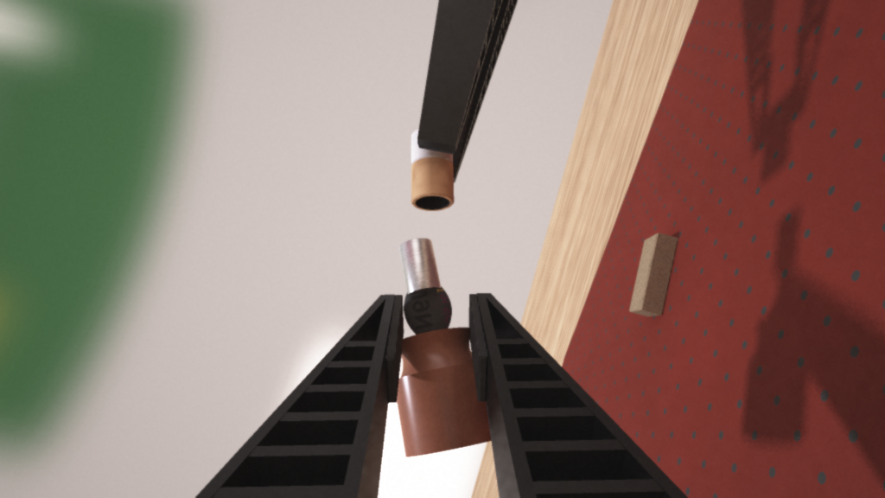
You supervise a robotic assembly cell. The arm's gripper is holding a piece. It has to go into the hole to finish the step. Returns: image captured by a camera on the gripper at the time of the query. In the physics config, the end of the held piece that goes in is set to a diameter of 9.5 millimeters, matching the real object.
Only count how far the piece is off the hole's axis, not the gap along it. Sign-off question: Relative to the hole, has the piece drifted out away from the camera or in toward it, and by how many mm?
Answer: In toward the camera, 8.8 mm

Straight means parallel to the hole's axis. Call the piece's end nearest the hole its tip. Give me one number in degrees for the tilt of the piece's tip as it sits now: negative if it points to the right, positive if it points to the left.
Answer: +10°

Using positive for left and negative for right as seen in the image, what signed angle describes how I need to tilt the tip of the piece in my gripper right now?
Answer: -10°

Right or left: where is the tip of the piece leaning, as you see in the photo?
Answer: left

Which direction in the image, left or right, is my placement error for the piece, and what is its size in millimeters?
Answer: Left, 5.2 mm

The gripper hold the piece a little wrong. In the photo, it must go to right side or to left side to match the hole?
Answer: Right side

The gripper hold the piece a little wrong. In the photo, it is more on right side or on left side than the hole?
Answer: Left side
